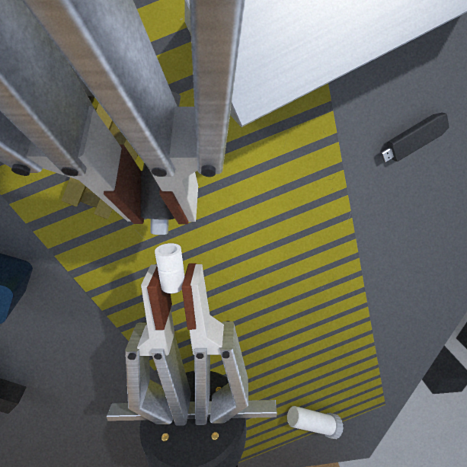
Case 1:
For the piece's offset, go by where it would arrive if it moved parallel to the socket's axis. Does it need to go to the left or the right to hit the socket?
right

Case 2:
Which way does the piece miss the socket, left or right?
left

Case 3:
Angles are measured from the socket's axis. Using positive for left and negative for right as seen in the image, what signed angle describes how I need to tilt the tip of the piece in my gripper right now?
-10°

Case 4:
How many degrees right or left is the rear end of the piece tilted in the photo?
10° right.

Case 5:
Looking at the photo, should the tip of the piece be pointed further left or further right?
It should be pointed further right.

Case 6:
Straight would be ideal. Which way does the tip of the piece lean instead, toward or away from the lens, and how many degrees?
Toward the lens, 15°

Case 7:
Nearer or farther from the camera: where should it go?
farther
